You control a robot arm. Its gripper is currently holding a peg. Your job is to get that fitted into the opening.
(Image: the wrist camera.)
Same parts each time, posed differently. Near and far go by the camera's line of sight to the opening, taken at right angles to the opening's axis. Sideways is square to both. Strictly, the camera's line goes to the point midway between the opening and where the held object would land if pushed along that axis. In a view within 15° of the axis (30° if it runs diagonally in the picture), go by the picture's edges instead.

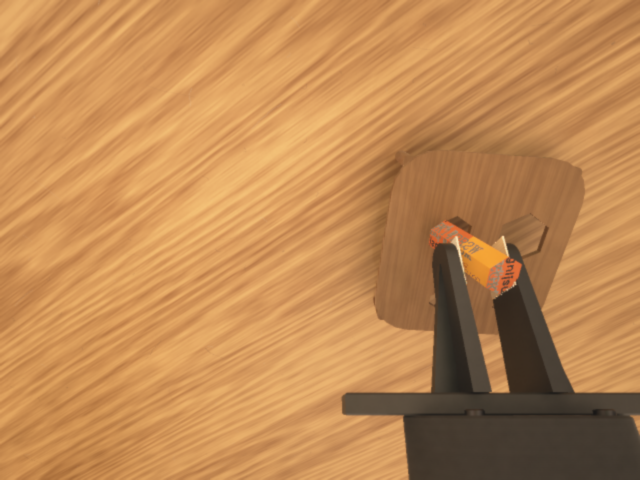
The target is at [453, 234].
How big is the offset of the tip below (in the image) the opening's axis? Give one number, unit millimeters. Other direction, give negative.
0
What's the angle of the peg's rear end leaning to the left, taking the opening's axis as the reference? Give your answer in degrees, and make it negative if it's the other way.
-14
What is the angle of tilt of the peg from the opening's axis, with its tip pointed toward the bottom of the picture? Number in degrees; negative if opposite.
-1
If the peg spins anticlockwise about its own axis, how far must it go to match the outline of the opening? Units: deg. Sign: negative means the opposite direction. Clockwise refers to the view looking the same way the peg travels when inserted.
-4

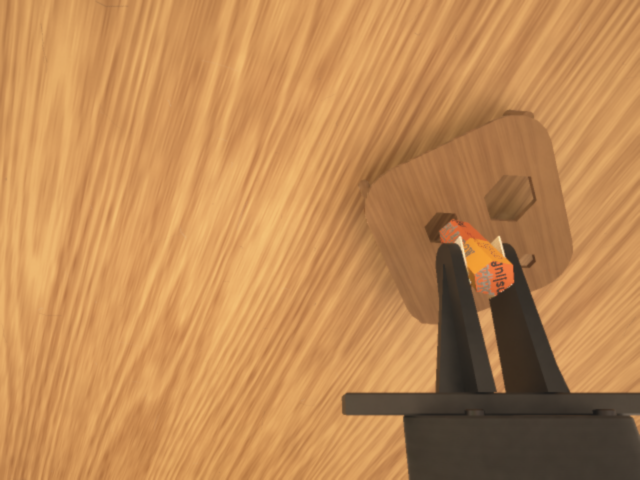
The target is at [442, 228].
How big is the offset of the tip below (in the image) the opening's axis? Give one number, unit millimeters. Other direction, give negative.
0
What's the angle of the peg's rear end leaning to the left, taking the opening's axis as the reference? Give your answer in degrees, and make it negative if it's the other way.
0
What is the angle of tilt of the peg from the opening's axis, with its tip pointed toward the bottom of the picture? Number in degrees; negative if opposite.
-2
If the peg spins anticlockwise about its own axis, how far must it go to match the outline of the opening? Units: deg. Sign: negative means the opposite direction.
9

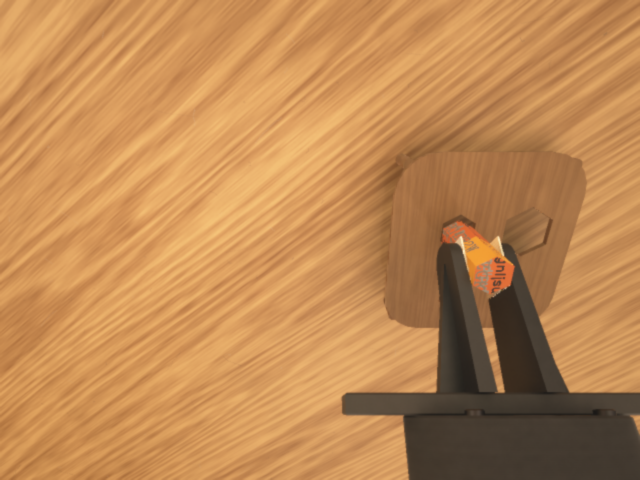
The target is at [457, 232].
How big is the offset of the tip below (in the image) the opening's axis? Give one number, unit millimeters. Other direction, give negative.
0
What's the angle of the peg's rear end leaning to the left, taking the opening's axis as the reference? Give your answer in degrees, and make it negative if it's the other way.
2
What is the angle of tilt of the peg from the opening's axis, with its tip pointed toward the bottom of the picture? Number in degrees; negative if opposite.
0
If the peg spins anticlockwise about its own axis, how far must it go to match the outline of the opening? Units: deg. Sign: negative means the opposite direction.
-2

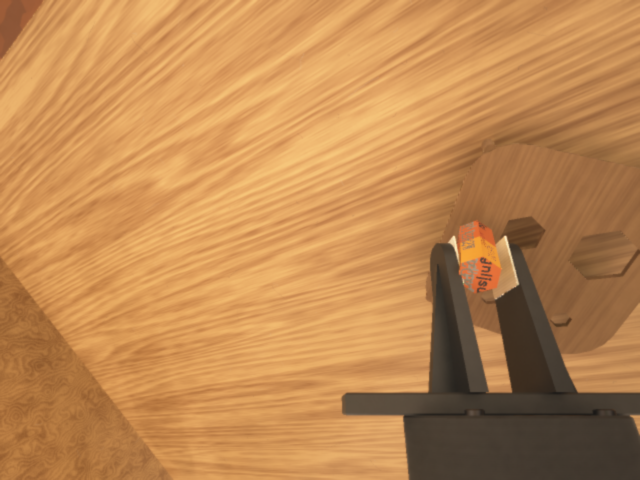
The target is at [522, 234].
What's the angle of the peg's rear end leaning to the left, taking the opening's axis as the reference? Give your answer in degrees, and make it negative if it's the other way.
0
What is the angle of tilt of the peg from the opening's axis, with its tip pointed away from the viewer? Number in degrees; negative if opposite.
1
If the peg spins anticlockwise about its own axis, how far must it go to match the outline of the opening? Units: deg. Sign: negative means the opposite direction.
-10

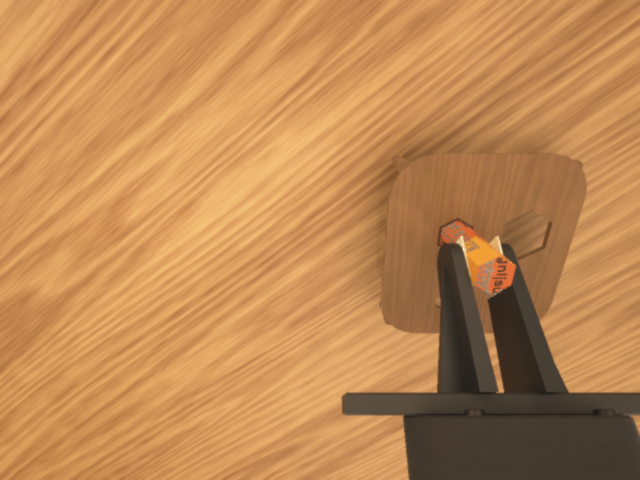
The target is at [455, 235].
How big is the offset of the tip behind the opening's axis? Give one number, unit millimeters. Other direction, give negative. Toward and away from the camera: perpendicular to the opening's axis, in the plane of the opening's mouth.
0
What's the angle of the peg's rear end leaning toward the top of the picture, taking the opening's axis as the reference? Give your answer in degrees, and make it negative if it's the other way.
0
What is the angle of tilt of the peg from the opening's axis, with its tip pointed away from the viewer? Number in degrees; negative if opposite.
0
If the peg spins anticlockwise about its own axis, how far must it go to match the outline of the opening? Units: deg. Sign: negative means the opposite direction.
0

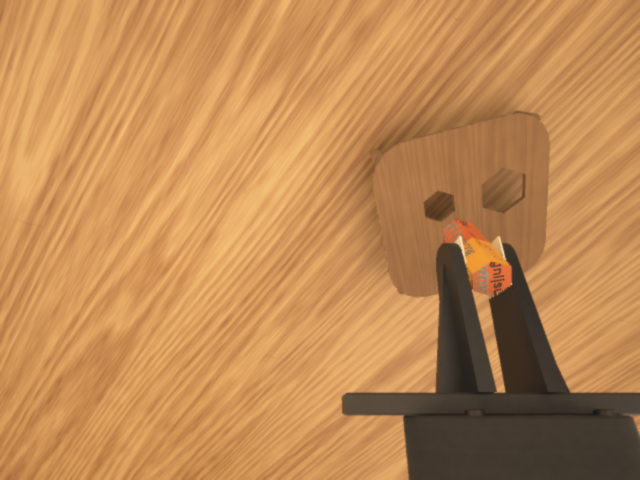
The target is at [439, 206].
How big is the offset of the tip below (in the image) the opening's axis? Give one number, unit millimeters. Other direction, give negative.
4
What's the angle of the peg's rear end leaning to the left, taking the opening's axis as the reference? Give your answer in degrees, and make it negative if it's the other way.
3
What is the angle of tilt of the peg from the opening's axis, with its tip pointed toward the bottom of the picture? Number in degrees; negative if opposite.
-1
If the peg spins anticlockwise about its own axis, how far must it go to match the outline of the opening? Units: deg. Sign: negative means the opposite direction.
0

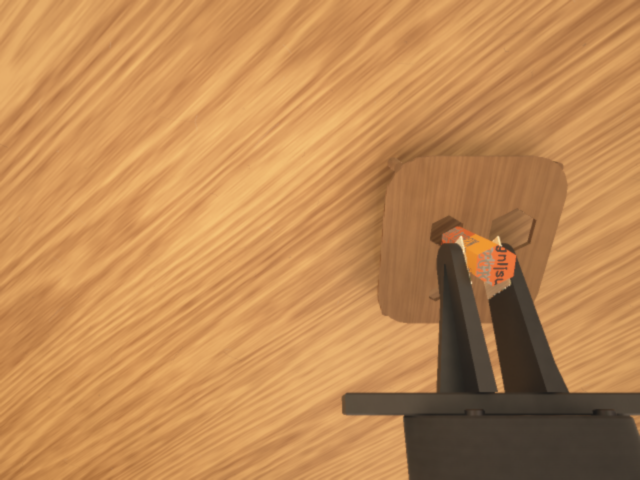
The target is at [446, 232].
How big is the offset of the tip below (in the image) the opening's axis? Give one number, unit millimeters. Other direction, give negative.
0
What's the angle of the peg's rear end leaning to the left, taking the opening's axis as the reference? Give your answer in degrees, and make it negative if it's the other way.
2
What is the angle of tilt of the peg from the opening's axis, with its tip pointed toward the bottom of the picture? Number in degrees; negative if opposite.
10
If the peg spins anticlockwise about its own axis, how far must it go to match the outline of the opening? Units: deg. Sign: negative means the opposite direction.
0

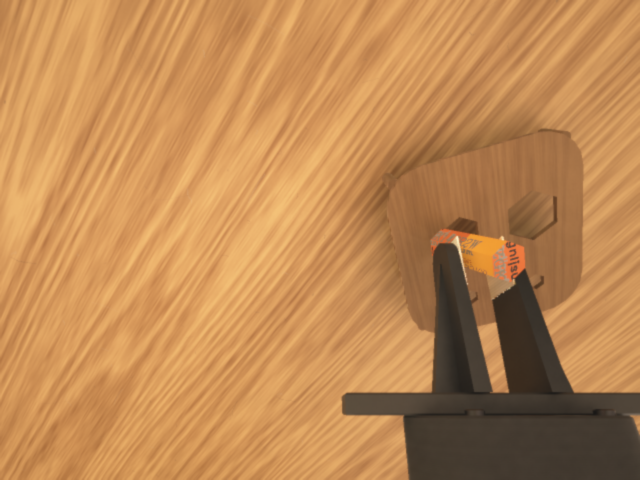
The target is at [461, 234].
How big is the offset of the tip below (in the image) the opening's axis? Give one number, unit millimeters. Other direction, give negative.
3
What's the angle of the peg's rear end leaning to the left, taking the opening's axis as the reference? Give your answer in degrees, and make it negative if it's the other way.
-14
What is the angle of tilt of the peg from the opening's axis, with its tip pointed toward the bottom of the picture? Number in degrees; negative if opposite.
13
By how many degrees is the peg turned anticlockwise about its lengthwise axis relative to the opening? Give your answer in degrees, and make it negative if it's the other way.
-6
